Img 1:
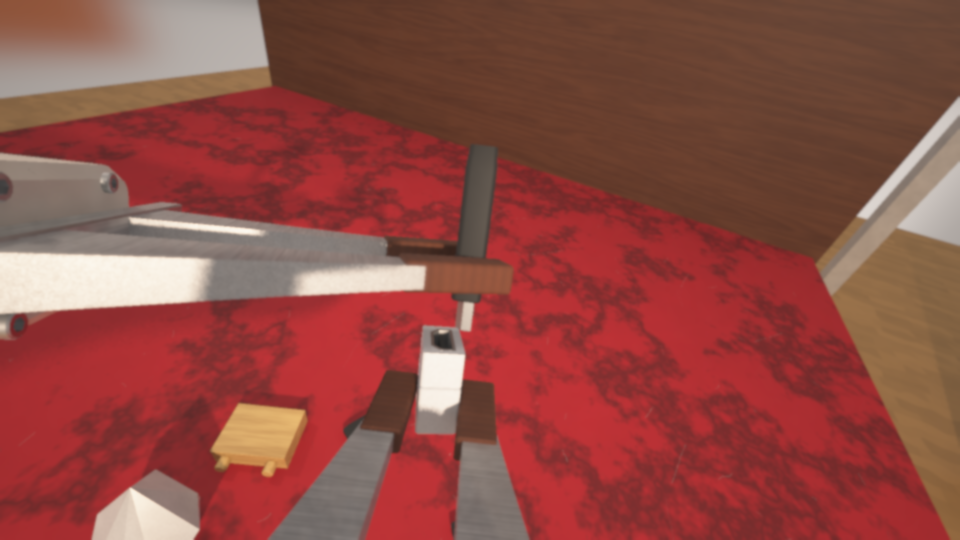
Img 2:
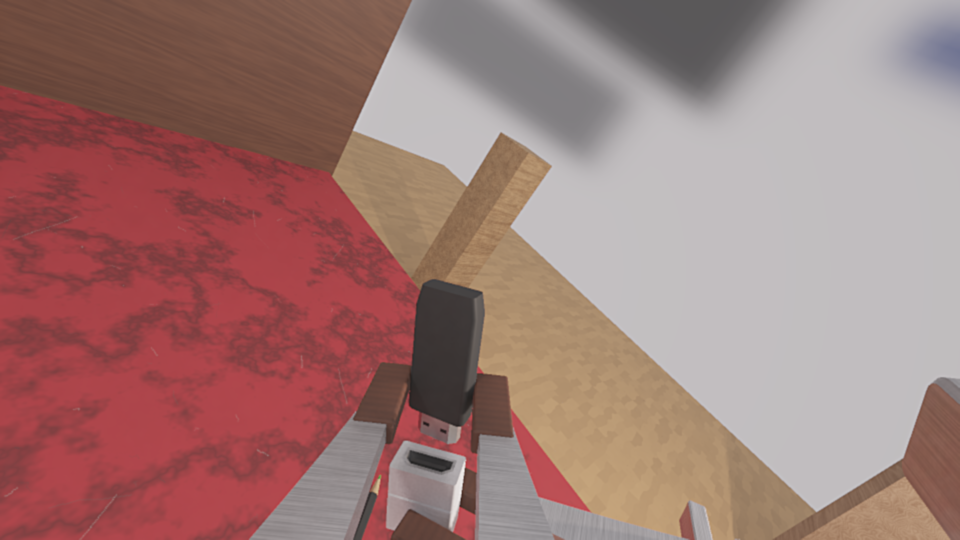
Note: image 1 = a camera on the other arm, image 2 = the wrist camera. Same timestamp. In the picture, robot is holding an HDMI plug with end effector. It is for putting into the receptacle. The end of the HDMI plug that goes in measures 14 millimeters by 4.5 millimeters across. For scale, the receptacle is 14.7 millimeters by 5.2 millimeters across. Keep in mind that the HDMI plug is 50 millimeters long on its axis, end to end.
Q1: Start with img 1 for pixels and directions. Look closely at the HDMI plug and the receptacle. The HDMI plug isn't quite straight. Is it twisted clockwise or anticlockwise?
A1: clockwise
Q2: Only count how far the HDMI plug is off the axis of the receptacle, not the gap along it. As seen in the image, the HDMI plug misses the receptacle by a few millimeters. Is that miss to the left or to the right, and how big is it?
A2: To the right, 5.9 mm
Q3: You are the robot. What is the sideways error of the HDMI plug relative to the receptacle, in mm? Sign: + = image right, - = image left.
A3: +5.9 mm
